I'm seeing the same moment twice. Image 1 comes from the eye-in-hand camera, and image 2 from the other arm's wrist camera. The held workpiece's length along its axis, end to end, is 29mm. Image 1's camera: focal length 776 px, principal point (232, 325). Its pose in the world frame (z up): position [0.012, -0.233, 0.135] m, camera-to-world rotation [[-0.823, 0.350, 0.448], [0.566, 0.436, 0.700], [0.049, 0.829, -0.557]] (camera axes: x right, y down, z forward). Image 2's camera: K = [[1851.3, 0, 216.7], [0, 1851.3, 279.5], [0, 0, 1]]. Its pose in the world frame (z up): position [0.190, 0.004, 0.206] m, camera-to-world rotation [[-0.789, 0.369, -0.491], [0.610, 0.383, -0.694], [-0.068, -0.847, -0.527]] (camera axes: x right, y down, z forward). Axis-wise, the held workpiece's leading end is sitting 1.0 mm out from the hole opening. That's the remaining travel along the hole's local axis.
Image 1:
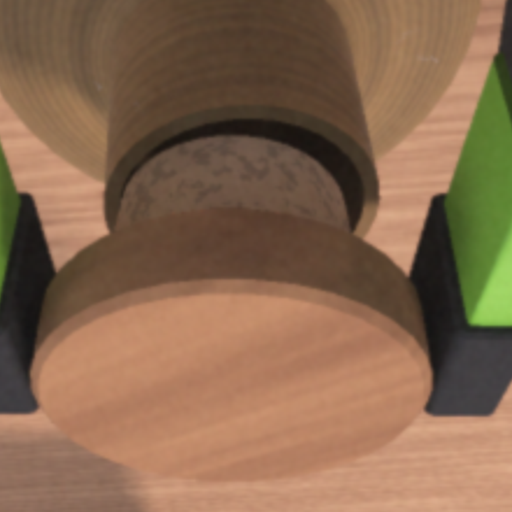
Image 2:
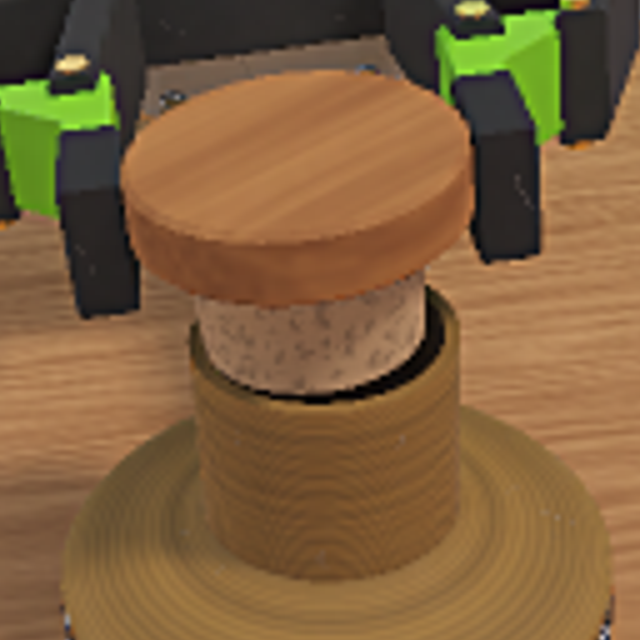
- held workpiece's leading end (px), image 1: (232, 221)
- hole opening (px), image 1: (242, 213)
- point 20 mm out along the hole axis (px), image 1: (251, 334)
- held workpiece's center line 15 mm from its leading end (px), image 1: (232, 309)
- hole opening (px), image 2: (324, 333)
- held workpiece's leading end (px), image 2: (314, 329)
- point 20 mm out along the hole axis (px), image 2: (318, 209)
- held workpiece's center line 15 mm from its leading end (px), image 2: (303, 237)
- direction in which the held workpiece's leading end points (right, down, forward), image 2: [0.12, 0.84, 0.52]
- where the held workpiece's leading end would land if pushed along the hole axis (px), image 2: (314, 335)
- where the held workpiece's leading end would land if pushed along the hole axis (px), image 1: (232, 215)
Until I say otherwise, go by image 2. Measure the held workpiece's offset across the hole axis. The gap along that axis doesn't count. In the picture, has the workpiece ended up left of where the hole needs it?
Yes
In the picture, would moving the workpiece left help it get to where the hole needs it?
No
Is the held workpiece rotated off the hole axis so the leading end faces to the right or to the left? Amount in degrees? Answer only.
3 degrees right
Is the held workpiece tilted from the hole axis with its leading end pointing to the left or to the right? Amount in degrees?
3 degrees right
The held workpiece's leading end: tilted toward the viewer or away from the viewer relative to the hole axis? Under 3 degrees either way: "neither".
neither
